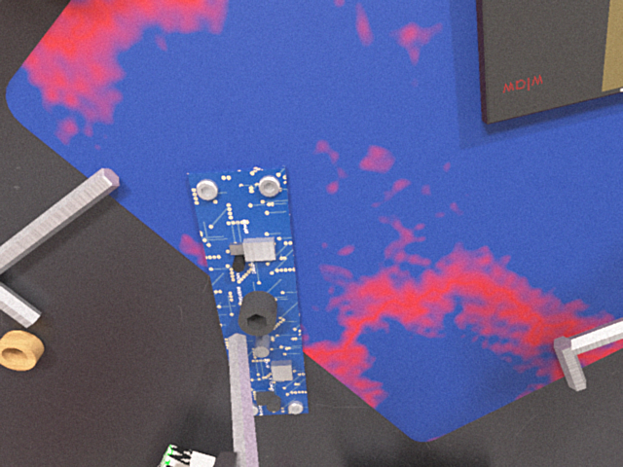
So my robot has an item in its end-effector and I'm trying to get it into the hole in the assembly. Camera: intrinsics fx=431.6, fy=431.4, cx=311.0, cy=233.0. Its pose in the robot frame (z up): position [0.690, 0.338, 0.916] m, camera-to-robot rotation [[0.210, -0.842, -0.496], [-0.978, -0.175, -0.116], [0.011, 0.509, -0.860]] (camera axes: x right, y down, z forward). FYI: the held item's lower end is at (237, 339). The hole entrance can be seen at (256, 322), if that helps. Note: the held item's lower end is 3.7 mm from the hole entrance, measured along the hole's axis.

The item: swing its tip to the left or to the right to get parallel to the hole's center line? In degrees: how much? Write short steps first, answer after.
Tip at (237, 339)
30 mm back along its center line: (242, 412)
If it were straight, that would be at (223, 411)
The difference has a component of 19.2 px to the right
At about 3.32 px/mm, that's 19.2 / 3.32 = 5.8 mm
Its back end leans asin(5.8 / 30) = 11° that way, so its tip points to the left
Final answer: 11° right
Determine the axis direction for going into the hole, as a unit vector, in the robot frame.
[0.00, 0.00, -1.00]
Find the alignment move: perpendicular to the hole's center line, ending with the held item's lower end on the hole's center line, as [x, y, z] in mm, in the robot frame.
[6.2, -5.9, 0.0]
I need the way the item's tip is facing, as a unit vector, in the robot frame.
[0.01, 0.19, -0.98]
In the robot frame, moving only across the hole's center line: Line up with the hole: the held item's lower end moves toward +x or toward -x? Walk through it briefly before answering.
Move to the right ≈ 6.0 mm, along [0.01, -1.00, 0.00]
Move further from the camera ≈ -6.2 mm, along [-1.00, -0.01, 0.00]
x: 6.0 × 0.01 + -6.2 × -1.0 = 6.3 mm
Final answer: +x
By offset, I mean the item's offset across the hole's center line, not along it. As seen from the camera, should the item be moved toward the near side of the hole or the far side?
near
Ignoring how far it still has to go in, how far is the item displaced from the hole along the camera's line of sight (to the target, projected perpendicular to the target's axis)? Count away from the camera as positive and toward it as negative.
+6.2 mm
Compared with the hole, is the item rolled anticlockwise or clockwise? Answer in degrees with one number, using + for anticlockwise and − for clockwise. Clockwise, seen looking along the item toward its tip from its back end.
-3
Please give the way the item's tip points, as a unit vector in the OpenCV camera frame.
[-0.20, -0.54, 0.82]
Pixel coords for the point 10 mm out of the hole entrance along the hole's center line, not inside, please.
(254, 342)
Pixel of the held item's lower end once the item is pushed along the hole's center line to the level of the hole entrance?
(238, 332)
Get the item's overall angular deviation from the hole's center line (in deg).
11
